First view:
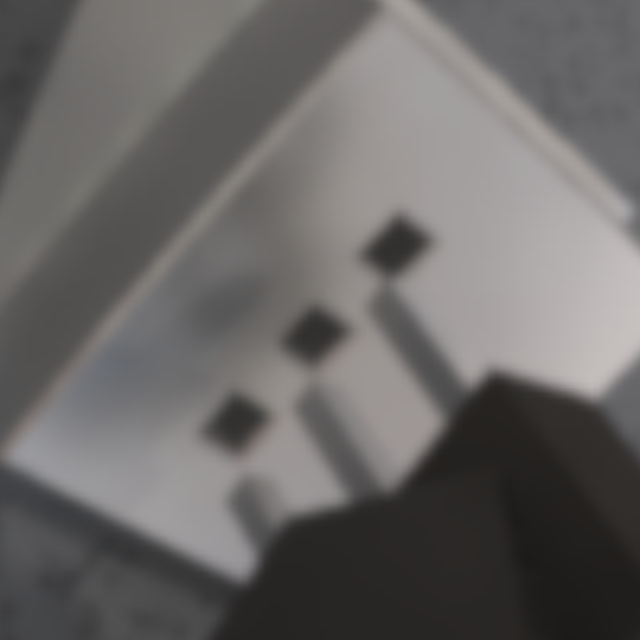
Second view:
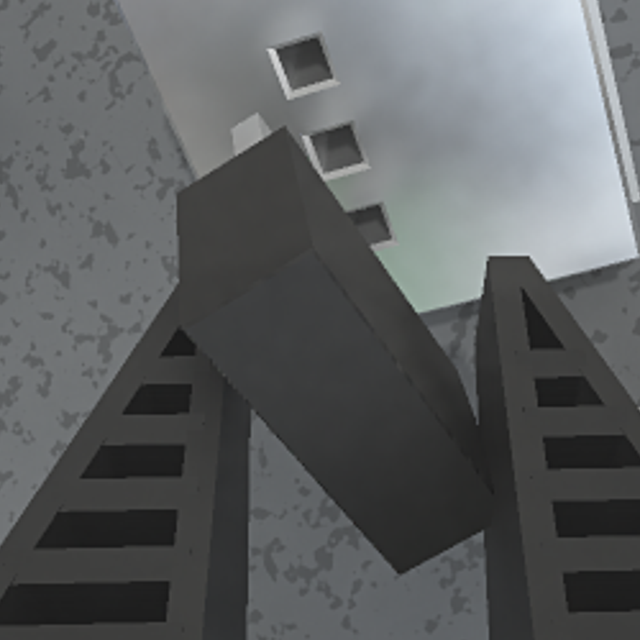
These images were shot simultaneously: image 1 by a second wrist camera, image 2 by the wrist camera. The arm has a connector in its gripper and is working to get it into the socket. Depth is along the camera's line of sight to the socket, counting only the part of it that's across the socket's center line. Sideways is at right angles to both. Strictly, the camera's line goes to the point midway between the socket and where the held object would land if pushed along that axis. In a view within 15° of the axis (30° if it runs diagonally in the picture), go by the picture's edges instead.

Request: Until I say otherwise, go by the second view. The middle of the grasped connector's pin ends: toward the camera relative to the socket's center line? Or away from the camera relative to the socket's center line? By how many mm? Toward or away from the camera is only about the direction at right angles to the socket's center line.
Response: away, 3 mm
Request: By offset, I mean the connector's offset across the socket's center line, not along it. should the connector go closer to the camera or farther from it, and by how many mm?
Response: closer to the camera, 3 mm
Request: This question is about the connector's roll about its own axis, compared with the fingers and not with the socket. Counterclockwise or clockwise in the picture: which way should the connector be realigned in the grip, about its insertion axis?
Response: clockwise
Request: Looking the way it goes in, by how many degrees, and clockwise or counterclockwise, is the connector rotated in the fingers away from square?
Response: It's rotated 30° counterclockwise away from square.
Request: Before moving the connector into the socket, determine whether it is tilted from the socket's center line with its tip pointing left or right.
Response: left
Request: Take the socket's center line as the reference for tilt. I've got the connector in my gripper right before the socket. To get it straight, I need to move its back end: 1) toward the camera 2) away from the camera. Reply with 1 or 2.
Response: 2
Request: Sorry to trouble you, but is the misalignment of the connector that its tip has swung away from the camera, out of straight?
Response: Yes
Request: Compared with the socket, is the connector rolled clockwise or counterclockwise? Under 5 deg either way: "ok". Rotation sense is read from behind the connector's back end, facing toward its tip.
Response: counterclockwise
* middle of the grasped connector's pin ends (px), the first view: (316, 396)
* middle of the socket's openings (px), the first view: (316, 341)
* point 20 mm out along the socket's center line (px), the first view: (392, 459)
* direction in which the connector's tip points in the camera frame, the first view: [-0.47, -0.71, 0.53]
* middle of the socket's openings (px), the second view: (336, 151)
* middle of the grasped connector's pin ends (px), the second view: (308, 208)
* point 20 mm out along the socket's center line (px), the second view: (325, 227)
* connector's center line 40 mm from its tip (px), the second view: (355, 405)
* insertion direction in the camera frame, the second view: [0.02, -0.56, 0.83]
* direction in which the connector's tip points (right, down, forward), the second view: [-0.17, -0.55, 0.82]
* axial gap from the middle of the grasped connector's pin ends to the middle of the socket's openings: 10 mm
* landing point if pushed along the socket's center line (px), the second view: (314, 170)
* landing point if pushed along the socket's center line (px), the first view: (280, 337)
